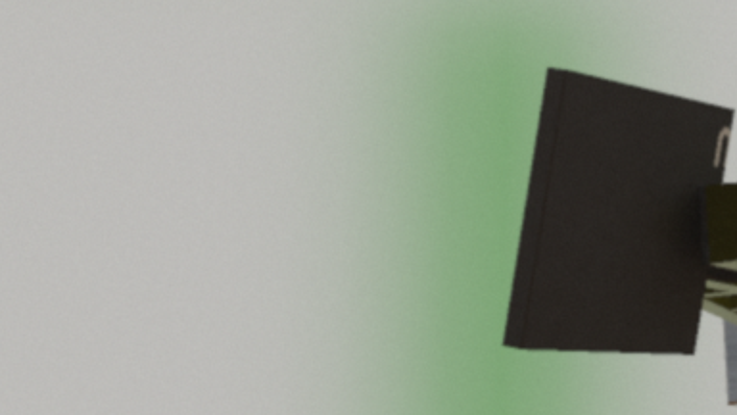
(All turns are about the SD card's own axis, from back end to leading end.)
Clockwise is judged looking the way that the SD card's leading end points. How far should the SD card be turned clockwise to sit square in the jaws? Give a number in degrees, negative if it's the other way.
+14.9

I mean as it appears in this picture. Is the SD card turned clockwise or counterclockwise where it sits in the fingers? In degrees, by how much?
14.9° clockwise

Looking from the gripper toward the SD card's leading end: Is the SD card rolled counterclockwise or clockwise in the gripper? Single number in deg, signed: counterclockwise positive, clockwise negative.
+14.9

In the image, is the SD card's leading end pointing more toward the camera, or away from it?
toward
